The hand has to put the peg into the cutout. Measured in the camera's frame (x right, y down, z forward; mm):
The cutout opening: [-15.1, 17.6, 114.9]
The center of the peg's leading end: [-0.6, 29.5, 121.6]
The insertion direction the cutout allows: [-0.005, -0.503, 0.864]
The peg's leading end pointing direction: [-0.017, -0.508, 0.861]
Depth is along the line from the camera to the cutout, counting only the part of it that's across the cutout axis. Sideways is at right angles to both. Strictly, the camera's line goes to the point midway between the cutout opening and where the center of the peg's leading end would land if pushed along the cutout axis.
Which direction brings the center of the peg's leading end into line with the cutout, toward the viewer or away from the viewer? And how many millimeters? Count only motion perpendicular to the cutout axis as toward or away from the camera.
12.3 mm toward

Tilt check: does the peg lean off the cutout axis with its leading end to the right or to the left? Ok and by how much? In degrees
1° left

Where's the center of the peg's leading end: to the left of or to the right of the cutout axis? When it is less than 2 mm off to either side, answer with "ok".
right

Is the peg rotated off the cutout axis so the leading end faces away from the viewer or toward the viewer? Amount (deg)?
0°
